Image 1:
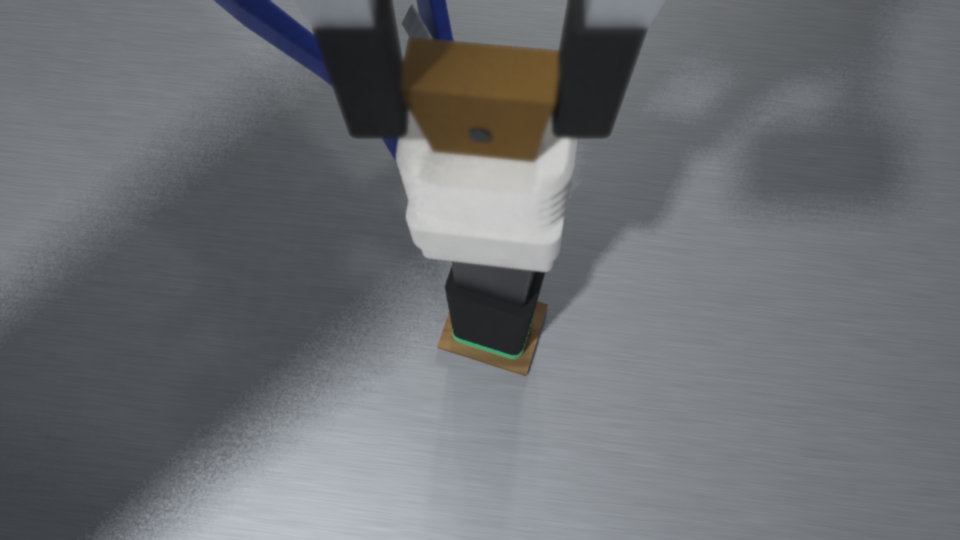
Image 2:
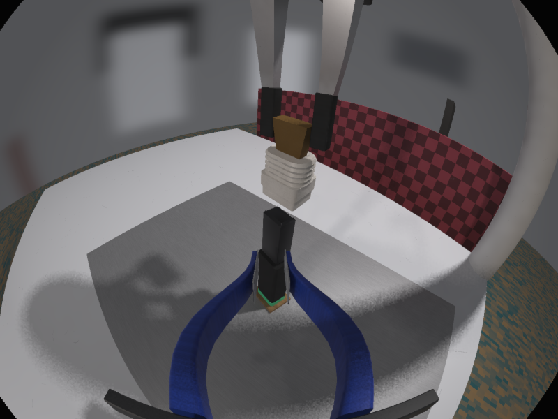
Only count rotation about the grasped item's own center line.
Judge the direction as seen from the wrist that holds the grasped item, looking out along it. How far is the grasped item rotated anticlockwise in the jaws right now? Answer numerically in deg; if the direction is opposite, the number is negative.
-8

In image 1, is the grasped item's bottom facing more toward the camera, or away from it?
Away

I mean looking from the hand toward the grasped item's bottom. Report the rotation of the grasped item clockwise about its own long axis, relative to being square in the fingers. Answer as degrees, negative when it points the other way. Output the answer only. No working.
8

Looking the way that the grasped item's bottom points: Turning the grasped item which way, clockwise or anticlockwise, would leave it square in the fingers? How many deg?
8 degrees anticlockwise

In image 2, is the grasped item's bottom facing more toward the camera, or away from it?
Away

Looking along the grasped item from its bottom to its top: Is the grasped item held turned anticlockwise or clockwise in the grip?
Anticlockwise
